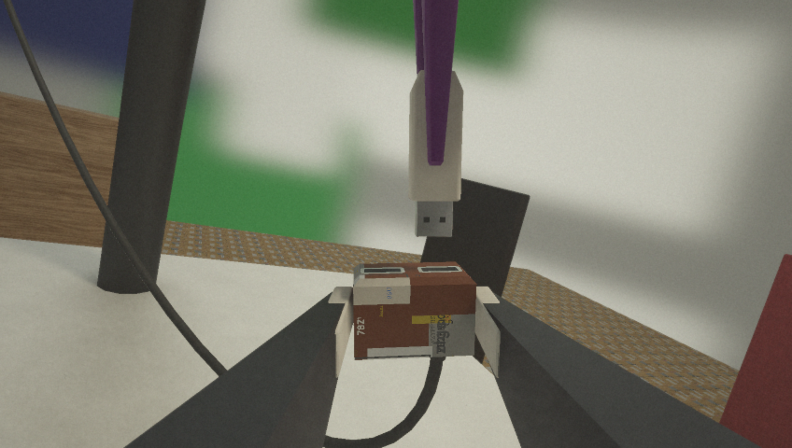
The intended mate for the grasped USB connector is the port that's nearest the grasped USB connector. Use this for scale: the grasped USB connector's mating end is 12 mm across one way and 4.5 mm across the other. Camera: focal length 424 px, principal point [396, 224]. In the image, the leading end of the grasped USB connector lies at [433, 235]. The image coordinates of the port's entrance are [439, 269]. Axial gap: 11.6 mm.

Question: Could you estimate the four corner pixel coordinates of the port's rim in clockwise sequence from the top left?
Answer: [420, 267], [455, 267], [458, 270], [422, 271]
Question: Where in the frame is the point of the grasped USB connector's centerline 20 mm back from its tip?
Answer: [434, 175]
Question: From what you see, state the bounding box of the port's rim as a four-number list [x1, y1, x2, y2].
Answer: [420, 267, 458, 271]
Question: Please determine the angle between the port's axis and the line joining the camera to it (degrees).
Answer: 75°
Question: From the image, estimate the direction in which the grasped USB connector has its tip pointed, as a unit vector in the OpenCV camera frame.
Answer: [-0.01, 0.99, 0.13]
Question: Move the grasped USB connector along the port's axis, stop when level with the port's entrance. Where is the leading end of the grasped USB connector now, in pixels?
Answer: [432, 269]
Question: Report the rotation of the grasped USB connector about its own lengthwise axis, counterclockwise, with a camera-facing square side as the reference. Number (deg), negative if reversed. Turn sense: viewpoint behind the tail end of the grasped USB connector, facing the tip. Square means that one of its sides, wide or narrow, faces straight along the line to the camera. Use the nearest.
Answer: 9
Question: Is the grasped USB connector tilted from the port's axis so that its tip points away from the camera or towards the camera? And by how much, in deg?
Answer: Towards, 2°
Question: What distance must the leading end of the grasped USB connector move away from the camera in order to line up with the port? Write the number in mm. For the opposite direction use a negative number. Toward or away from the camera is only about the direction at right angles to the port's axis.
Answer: 0.6
